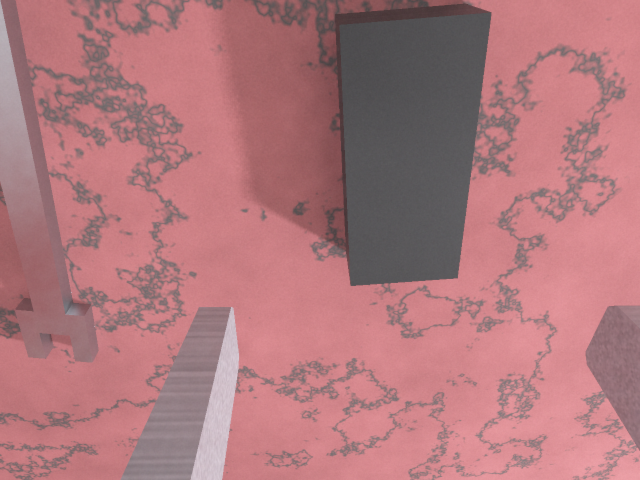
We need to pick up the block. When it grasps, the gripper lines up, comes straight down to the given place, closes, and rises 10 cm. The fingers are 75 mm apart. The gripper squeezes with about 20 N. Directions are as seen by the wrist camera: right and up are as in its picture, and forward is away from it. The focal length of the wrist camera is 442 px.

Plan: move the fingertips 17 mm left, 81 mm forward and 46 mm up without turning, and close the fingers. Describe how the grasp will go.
A finger hits the block on the way in.
